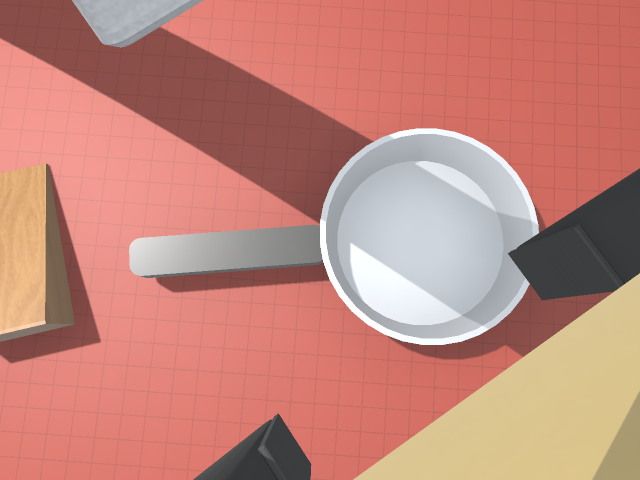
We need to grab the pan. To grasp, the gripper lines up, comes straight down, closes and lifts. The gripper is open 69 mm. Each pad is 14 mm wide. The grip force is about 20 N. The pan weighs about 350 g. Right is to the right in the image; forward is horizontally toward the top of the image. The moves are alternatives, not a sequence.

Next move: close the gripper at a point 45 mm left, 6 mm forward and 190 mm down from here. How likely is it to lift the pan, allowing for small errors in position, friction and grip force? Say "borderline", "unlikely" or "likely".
unlikely

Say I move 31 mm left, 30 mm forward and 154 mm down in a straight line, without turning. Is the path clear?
Yes.
